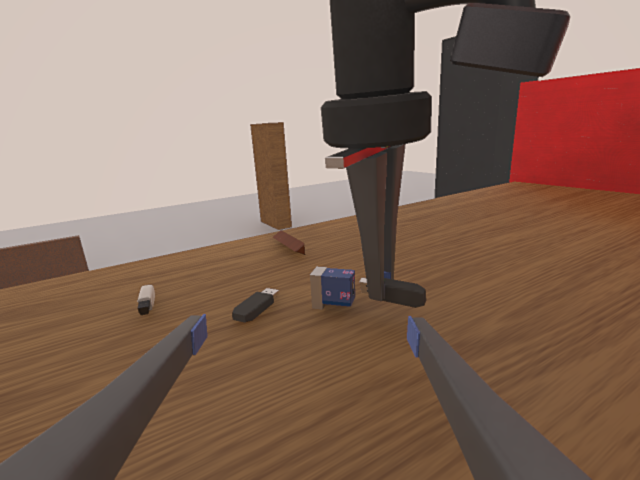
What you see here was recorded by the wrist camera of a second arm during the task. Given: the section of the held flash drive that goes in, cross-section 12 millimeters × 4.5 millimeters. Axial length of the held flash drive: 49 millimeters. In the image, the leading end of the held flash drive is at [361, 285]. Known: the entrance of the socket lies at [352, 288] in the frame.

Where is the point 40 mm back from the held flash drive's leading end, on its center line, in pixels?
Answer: [412, 295]
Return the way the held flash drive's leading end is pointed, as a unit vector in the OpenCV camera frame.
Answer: [-0.85, -0.13, 0.50]
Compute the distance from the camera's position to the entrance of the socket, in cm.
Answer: 28.9 cm
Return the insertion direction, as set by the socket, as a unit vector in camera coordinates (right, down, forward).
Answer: [-0.95, -0.05, 0.30]
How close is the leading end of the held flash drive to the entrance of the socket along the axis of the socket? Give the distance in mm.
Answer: 7.5 mm
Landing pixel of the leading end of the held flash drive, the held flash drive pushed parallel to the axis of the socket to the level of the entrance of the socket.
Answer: [352, 284]
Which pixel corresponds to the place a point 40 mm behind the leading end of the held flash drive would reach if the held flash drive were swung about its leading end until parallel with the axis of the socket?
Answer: [415, 289]
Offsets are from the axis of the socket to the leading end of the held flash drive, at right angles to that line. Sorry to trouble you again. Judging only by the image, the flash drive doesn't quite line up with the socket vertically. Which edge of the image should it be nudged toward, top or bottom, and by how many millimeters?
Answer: Bottom, 2.7 mm
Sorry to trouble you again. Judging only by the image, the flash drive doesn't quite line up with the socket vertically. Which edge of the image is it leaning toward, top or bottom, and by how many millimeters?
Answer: Top, 2.7 mm
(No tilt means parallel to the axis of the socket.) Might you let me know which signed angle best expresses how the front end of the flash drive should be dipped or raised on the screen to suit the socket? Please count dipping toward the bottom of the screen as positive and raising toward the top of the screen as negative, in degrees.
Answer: +6°
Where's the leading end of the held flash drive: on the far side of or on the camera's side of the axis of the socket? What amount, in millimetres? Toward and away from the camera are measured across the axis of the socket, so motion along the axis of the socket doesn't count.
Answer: Can't tell exactly from this view: somewhere between 8.0 mm to the camera's side and 8.0 mm to the far side. I'd look again from closer, or from another side.
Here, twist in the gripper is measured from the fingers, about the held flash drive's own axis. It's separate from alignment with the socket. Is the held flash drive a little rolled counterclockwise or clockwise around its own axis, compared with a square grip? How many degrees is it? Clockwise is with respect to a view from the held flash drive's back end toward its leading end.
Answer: Hard to tell from this view: probably between 1 deg clockwise and 29 deg counterclockwise. A closer look or another angle would help.
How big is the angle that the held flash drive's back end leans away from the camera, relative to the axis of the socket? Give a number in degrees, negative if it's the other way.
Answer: -12
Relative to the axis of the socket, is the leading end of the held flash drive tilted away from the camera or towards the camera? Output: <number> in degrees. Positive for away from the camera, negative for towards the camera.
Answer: 12
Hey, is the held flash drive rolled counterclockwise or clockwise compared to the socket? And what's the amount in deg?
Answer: Hard to tell from this view: somewhere between 6 deg counterclockwise and 37 deg counterclockwise. I'd look again from closer, or from another side.
